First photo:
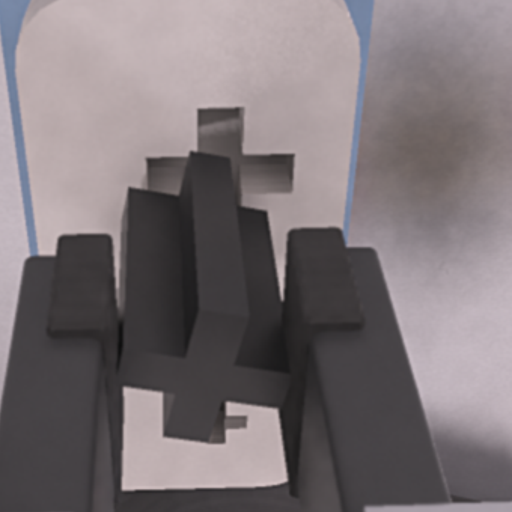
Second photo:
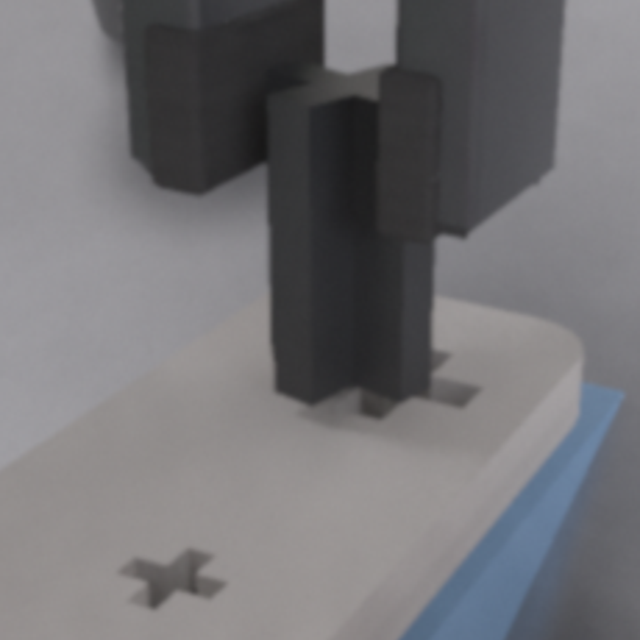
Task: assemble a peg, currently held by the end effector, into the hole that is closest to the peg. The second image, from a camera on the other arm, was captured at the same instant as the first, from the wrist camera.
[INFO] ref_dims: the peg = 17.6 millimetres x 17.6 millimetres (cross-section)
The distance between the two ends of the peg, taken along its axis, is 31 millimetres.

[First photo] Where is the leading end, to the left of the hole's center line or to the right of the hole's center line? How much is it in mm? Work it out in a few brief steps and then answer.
Leading end at [194, 215], hole at [219, 175]
Gap along the axis ≈ 2.2 mm
Pushed straight in, it lands at [193, 206]
Its miss has a component of 28.8 px to the left
Scale that way ≈ 8.02 px/mm
Offset = 28.8 / 8.02 = 3.6 mm
So: Left, 3.6 mm
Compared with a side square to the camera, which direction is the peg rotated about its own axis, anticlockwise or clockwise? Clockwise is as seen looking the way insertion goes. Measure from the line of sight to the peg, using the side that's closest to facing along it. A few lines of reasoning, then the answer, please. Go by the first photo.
Across its leading end, its midline runs from [124, 203] to [262, 227]
Square to the camera, that would run from [124, 220] to [264, 210]
So it's rolled about 15° clockwise
So: Clockwise
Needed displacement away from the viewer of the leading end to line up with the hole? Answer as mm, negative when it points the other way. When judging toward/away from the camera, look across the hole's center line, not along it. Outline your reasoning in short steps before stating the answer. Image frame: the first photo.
The first photo: leading end at [194, 215], hole at [219, 175]
The second photo: leading end at [350, 370], hole at [396, 380]
Let g be the gap along the axis, d the offset away from the first photo's camera, and s the offset to the right in the first photo
s ≈ -3.6 mm
In the first photo it looks 4.5 mm out along the axis: 0.51 g + 0.86 d + 0.02 s = 4.5
In the second photo it looks 0.9 mm out along the axis: 0.89 g - 0.42 d - 0.16 s = 0.9
Solving: g = 2.2 mm, d = 4.0 mm
So: -4.0
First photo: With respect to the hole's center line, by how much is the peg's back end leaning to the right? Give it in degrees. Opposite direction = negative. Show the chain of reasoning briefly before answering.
Leading end at [194, 215]
30 mm back along its center line: [203, 374]
If it were straight, that would be at [203, 374]
The difference has a component of 0.0 px to the left
At about 9.78 px/mm, that's 0.0 / 9.78 = 0.0 mm
Its back end leans asin(0.0 / 30) = 0° that way
So: 0
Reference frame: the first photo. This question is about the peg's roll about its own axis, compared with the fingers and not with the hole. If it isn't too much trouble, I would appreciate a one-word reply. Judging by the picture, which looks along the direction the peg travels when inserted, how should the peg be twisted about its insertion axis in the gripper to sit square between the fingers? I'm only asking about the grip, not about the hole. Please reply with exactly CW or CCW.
CCW
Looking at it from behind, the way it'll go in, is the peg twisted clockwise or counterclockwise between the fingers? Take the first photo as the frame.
clockwise
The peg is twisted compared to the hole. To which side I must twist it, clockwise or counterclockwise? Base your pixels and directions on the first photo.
Counterclockwise
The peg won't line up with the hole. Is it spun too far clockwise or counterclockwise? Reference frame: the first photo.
It's spun 13° too far clockwise.
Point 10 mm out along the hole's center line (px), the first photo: [224, 219]
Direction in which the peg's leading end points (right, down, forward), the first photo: [-0.01, -0.65, 0.76]
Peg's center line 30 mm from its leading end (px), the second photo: [351, 92]
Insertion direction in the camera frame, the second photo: [-0.10, 0.88, 0.46]
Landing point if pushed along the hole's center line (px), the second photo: [350, 389]
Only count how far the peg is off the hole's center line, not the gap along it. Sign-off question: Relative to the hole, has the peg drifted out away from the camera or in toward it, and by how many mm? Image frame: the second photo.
In toward the camera, 2.4 mm
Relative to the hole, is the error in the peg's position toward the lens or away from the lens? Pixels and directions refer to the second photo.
Toward the lens
